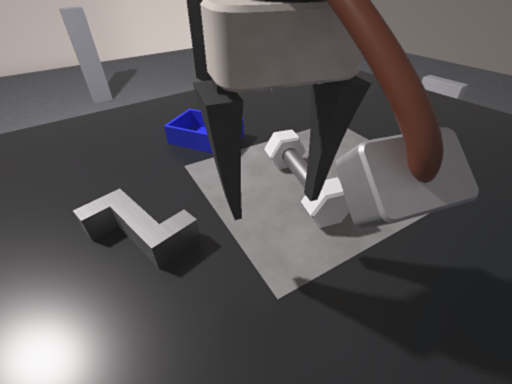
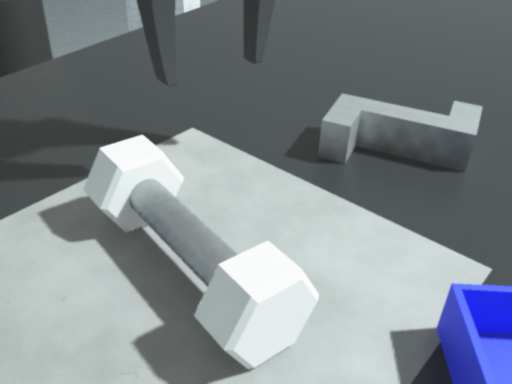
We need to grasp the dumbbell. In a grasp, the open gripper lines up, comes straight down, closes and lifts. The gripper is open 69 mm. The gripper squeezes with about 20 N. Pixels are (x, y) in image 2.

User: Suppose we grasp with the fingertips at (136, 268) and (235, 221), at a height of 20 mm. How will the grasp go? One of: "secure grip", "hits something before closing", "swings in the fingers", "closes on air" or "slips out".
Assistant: secure grip
